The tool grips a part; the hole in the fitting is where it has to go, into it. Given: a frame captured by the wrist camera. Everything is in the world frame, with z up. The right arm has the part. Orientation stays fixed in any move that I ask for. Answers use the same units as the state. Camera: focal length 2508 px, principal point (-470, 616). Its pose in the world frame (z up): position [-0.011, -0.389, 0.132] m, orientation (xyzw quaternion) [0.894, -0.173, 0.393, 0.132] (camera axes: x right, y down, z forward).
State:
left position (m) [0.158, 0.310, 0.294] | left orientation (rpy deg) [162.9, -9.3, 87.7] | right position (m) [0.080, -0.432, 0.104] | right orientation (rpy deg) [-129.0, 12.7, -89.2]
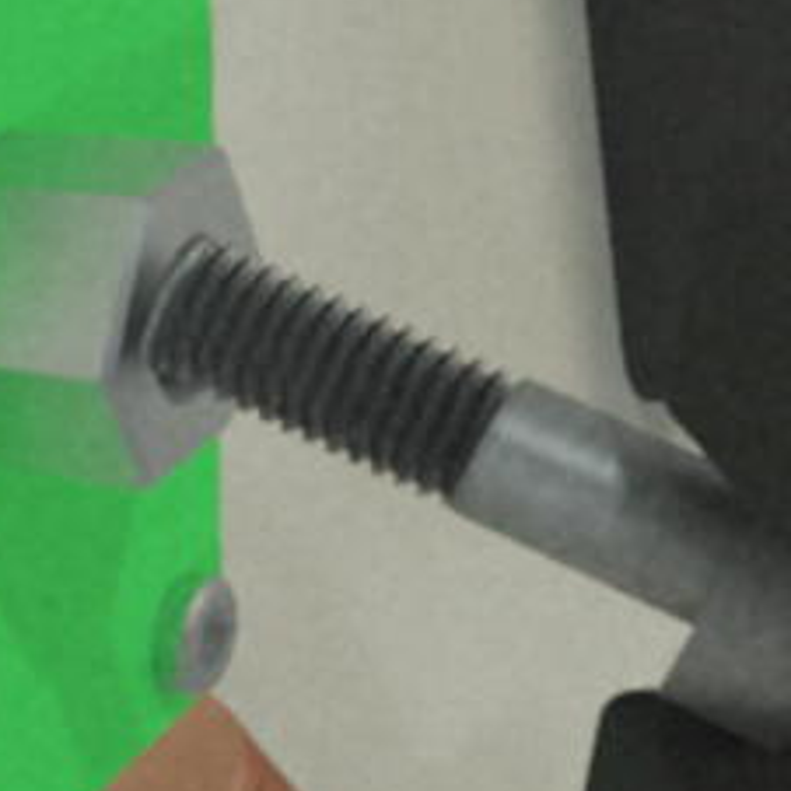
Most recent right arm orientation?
[-129.0, 12.7, -89.2]
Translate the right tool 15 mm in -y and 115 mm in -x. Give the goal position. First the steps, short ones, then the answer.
Now at [0.080, -0.432, 0.104]
Move by [-0.115, -0.015, 0.000]
x: 0.080 - 0.115 = -0.035
y: -0.432 - 0.015 = -0.447
z: 0.104 + 0.000 = 0.104
Final answer: [-0.035, -0.447, 0.104]
